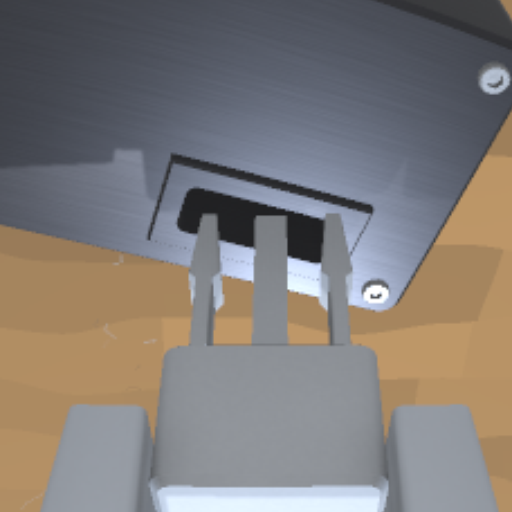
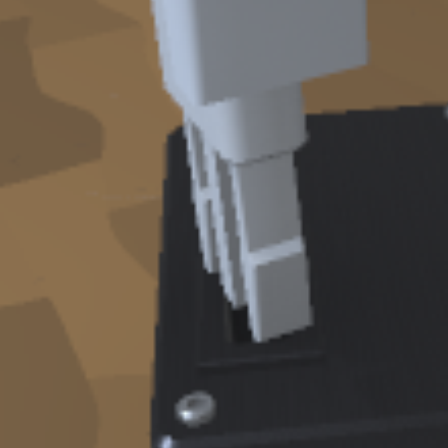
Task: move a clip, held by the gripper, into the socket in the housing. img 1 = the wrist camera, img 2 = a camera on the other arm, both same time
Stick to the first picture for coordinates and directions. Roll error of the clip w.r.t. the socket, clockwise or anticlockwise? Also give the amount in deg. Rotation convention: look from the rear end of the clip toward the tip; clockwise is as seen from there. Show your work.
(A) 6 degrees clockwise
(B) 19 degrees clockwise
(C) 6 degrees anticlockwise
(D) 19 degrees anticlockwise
Across its tip, its midline runs from (203, 233) to (339, 232)
Matched to the socket, that would run from (205, 216) to (335, 248)
So it's rolled about 19° anticlockwise
Answer: D
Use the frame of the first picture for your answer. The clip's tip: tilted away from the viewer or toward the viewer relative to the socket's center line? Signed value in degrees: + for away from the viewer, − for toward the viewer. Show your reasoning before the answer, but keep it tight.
If it were straight, the clip would be seen about 39° from end-on
It's seen about 41° from end-on
Its rear end leans 41 - 39 = 2° away from the viewer, so its tip points toward the viewer
Answer: -2
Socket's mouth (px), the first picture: (258, 226)
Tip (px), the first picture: (271, 232)
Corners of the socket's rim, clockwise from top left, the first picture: (188, 185), (343, 224), (323, 265), (174, 229)
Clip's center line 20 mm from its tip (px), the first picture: (270, 333)
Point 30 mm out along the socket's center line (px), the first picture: (258, 382)
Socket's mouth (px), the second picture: (257, 288)
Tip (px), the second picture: (256, 294)
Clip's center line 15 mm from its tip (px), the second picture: (243, 192)
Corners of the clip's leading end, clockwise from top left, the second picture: (204, 266), (256, 250), (313, 324), (257, 342)
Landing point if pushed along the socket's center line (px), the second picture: (257, 297)
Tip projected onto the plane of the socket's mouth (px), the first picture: (271, 230)
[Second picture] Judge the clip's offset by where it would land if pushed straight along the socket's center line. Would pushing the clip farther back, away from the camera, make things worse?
No
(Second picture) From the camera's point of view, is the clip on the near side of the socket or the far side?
The near side.
